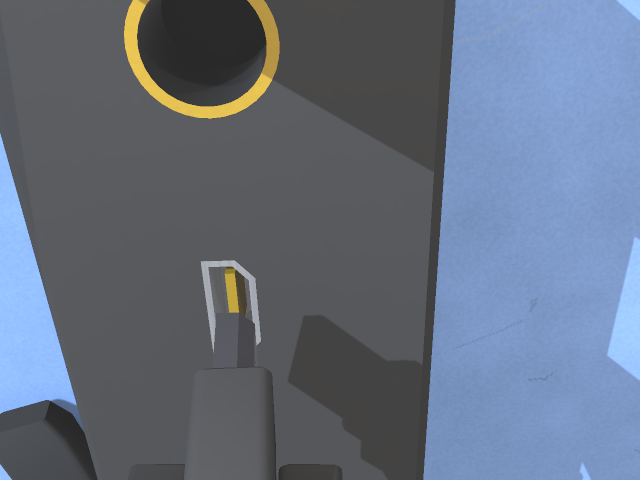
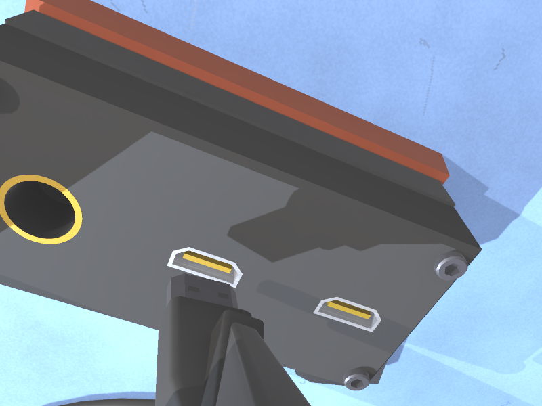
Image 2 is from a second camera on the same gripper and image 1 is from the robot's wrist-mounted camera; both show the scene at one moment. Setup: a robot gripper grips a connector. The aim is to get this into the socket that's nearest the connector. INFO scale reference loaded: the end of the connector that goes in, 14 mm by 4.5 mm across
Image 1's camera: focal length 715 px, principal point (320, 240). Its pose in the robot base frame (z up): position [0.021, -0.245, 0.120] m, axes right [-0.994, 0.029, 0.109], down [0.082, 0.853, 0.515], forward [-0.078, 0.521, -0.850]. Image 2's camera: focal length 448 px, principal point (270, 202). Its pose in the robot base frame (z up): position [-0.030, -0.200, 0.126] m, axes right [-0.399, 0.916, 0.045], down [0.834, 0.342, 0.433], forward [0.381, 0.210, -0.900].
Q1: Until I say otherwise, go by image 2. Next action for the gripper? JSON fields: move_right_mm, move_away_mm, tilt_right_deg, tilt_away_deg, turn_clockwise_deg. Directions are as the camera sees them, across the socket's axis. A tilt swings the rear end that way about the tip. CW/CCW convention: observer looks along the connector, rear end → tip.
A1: {"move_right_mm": -0.1, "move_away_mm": 1.7, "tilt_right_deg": -10, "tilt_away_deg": 1, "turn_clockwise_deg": -2}
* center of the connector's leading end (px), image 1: (238, 349)
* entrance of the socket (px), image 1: (232, 311)
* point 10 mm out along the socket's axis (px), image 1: (224, 359)
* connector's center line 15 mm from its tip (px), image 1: (235, 453)
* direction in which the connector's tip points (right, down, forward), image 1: [-0.06, -0.65, 0.76]
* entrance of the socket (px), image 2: (206, 265)
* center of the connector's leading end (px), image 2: (203, 285)
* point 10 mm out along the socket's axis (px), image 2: (201, 297)
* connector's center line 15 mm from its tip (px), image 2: (207, 343)
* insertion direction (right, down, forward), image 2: [0.00, -0.52, 0.85]
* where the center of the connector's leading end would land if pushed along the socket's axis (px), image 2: (208, 260)
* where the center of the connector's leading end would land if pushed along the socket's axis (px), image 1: (244, 309)
